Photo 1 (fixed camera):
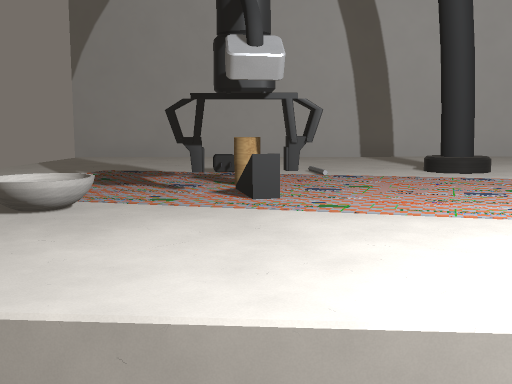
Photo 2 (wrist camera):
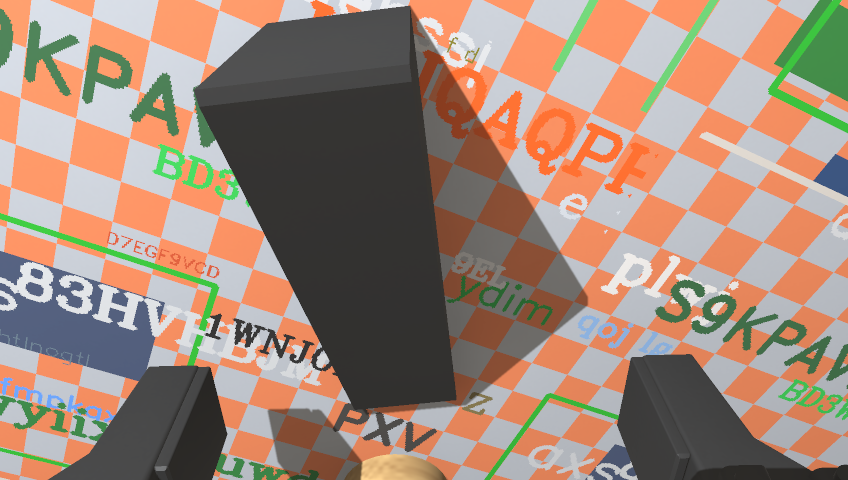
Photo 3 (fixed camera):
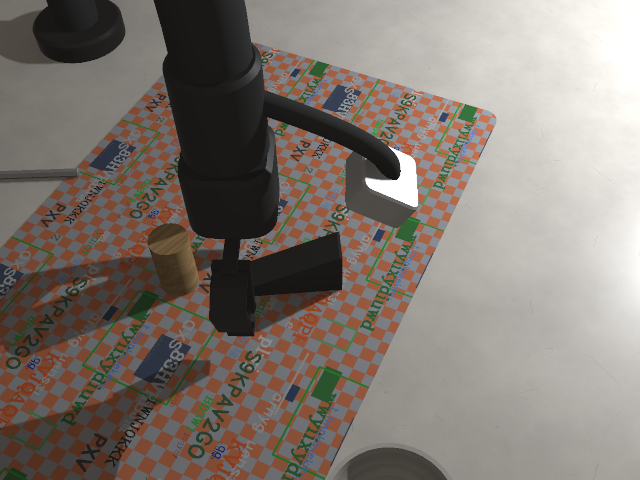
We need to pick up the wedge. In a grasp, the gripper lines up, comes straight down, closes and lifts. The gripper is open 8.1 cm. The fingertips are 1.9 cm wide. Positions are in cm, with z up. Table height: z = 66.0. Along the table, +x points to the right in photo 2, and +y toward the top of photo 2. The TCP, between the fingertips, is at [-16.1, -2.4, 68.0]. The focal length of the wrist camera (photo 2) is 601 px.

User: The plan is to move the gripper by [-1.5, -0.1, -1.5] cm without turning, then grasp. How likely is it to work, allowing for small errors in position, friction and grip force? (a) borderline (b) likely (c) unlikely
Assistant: b

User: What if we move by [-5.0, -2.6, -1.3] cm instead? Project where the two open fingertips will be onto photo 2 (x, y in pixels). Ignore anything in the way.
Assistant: [43, 442] and [380, 434]
